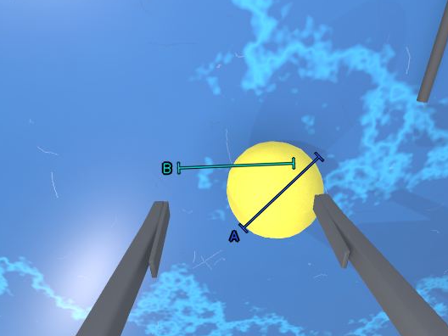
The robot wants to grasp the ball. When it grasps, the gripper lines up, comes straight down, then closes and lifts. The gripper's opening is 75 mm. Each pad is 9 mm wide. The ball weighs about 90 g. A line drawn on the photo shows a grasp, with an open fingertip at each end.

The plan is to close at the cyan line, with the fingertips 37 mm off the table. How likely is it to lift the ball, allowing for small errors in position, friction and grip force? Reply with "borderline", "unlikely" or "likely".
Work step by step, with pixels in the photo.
Open fingertips: (178, 168) and (293, 163)
Way in: a finger hits the ball at (303, 187).
Answer: unlikely
